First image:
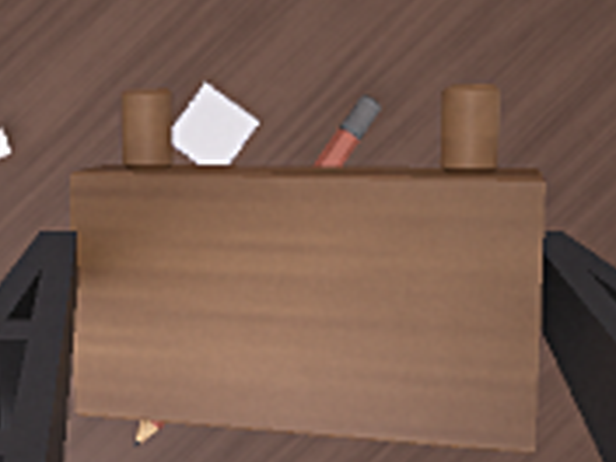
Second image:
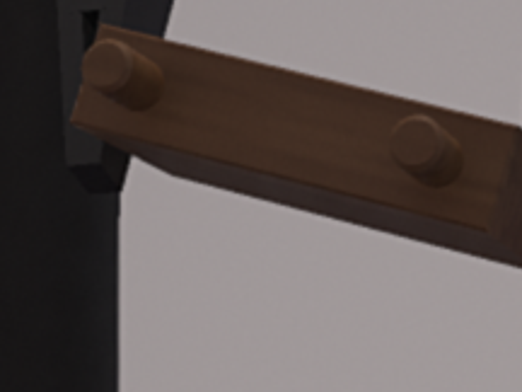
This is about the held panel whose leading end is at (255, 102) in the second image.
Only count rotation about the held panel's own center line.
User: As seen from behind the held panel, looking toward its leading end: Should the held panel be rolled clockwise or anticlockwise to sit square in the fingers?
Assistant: Clockwise
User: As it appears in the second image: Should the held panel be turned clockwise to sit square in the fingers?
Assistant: No
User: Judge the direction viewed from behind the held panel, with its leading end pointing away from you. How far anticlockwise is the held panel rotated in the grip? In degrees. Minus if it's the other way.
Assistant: 18
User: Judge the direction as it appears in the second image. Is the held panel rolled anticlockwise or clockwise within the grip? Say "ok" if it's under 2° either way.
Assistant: Clockwise
